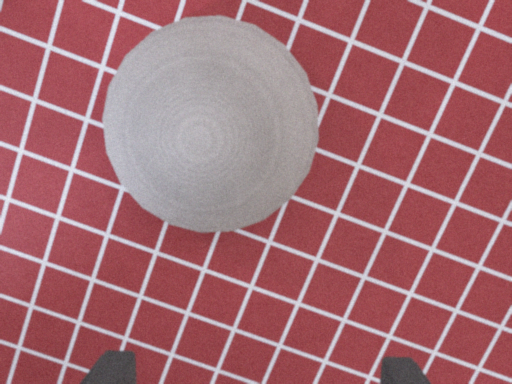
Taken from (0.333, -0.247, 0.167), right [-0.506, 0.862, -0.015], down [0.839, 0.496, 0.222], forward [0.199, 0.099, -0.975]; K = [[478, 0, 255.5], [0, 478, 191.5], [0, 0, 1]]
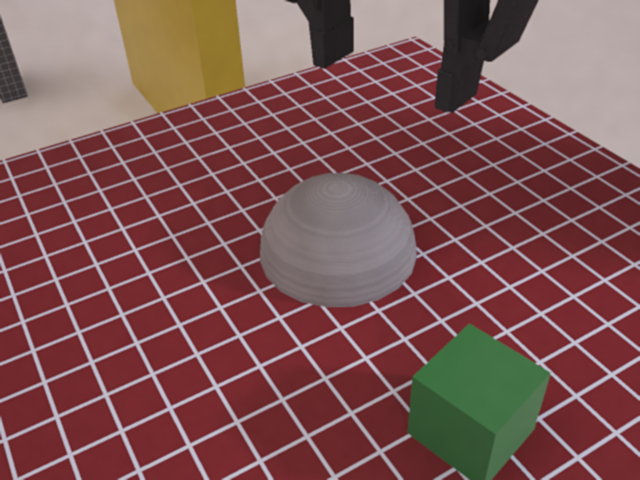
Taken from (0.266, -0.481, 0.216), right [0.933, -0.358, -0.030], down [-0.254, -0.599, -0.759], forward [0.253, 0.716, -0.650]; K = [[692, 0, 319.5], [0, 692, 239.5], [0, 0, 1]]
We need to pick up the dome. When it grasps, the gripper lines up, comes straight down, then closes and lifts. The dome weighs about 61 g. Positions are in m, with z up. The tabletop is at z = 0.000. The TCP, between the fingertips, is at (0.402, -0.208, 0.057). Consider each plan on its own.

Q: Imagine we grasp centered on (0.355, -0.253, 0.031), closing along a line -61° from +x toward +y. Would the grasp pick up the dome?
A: No.

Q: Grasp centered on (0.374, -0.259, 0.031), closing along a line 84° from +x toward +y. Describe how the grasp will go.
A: It slips out of the fingers as they lift.
